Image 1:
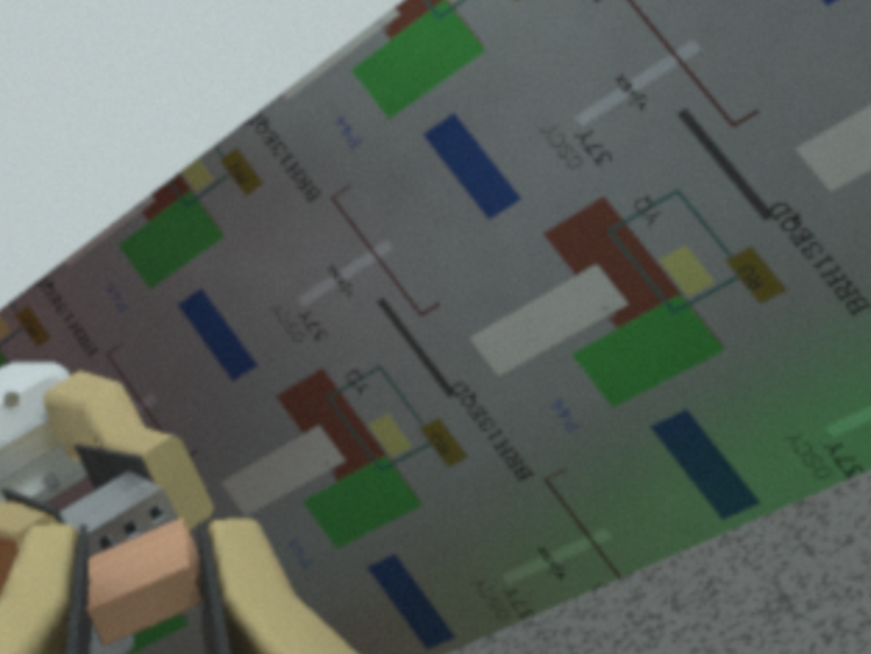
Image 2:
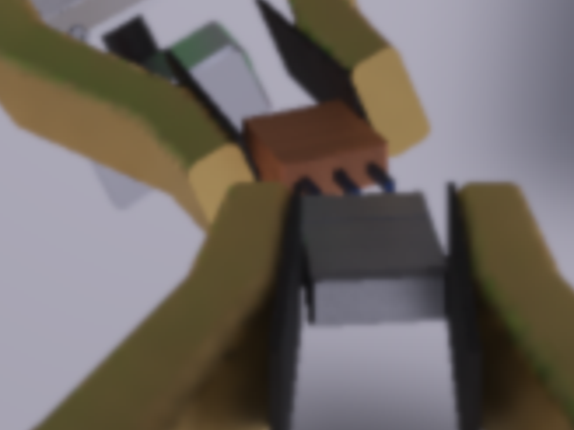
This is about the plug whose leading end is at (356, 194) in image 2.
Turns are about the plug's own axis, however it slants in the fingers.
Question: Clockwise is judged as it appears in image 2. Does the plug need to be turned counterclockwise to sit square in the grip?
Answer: Yes
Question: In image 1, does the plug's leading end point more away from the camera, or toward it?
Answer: Away
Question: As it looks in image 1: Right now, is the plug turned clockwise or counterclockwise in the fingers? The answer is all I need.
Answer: Counterclockwise
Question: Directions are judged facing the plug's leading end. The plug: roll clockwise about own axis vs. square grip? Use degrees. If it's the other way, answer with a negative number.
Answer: 22
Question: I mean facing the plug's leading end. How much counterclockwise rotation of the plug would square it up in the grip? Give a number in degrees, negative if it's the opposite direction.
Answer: 22
